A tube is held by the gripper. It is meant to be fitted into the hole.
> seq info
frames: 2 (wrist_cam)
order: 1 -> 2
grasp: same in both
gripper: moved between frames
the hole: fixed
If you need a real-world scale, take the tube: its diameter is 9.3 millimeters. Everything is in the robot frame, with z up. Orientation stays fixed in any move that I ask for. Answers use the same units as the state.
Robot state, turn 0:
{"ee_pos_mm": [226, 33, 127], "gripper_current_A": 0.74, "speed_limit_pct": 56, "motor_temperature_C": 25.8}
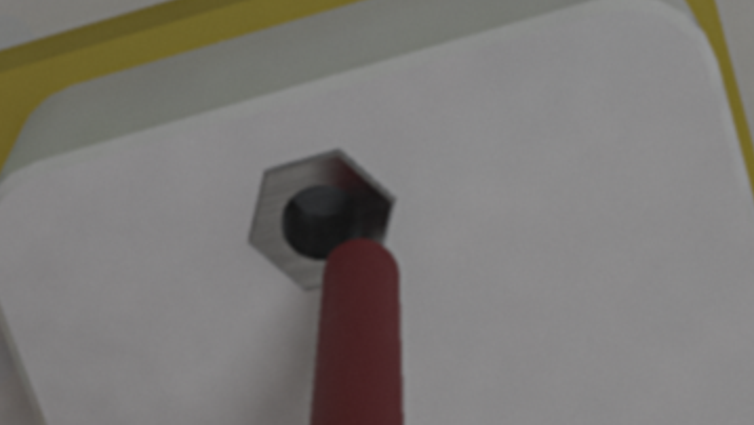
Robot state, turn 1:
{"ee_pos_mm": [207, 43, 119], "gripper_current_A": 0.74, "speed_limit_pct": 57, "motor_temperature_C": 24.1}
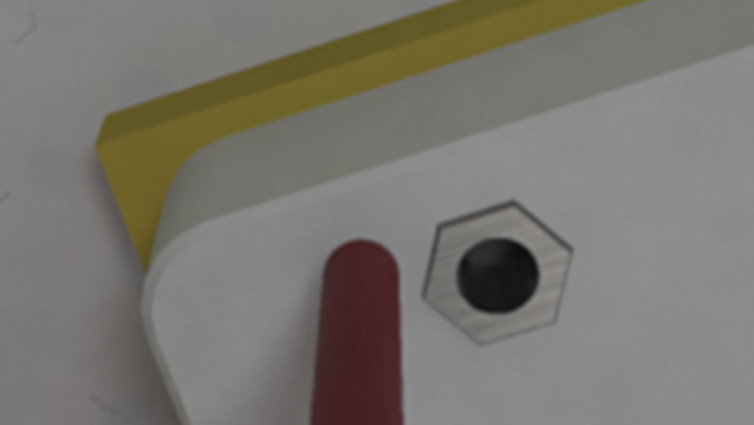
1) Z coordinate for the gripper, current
119

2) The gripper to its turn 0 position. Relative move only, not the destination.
[19, -10, 8]

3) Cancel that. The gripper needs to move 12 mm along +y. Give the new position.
[207, 55, 119]
